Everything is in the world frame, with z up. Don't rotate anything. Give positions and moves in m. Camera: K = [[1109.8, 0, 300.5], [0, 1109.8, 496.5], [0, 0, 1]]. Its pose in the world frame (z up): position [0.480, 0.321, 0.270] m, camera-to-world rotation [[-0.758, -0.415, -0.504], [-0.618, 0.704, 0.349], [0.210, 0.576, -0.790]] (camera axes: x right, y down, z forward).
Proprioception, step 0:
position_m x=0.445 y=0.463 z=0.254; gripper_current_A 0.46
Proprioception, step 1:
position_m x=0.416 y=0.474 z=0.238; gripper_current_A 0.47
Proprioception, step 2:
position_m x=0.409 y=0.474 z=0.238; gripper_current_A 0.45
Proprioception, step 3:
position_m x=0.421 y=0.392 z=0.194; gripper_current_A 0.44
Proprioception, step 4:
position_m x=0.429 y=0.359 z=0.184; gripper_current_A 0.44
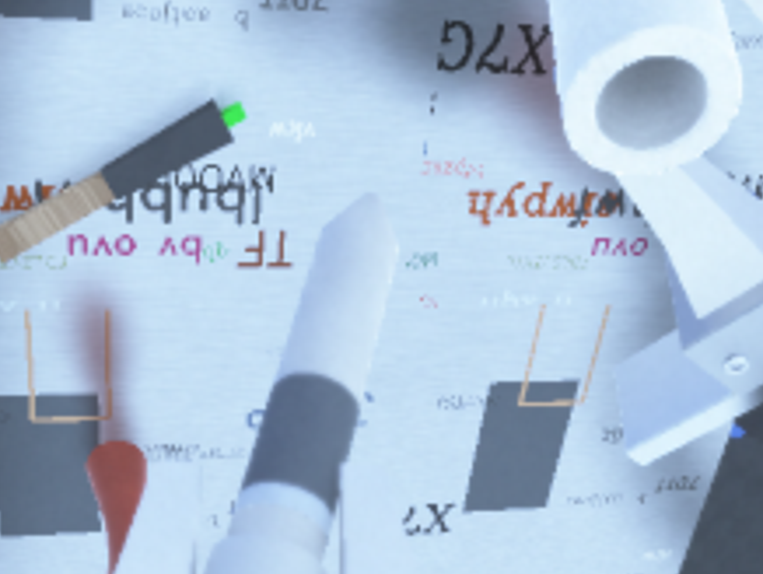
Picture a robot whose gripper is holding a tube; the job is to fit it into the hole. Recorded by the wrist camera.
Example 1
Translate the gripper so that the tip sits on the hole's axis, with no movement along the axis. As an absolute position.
x=0.408 y=0.336 z=0.194

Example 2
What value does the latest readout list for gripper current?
0.44 A

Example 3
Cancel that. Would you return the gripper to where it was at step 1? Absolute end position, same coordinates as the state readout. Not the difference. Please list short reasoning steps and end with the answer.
Now at x=0.429 y=0.359 z=0.184
Move by x=-0.013 y=0.115 z=0.054
x: 0.429 - 0.013 = 0.416
y: 0.359 + 0.115 = 0.474
z: 0.184 + 0.054 = 0.238
Answer: x=0.416 y=0.474 z=0.238
